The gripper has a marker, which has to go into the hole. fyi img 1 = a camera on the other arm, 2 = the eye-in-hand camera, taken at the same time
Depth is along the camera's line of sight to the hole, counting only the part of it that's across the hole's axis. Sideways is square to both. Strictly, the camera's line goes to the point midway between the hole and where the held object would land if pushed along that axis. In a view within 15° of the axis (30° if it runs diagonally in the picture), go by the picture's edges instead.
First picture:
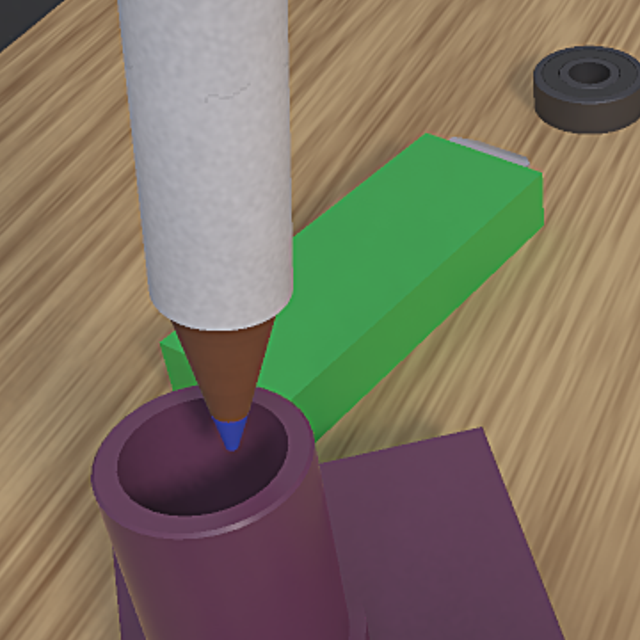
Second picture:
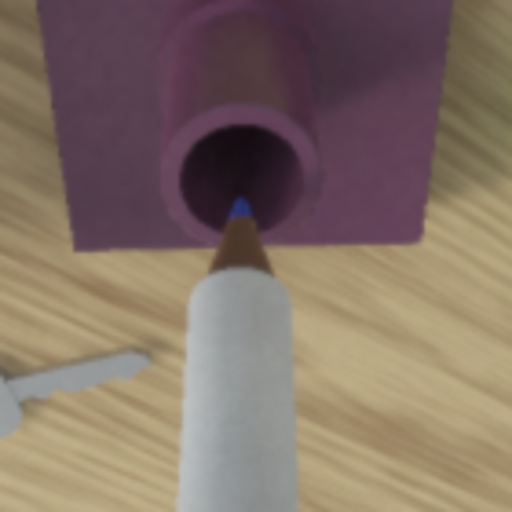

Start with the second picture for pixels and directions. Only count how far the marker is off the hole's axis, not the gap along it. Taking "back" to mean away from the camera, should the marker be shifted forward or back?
forward

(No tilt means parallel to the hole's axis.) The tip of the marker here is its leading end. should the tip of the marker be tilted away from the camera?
yes

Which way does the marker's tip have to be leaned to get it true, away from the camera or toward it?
Away
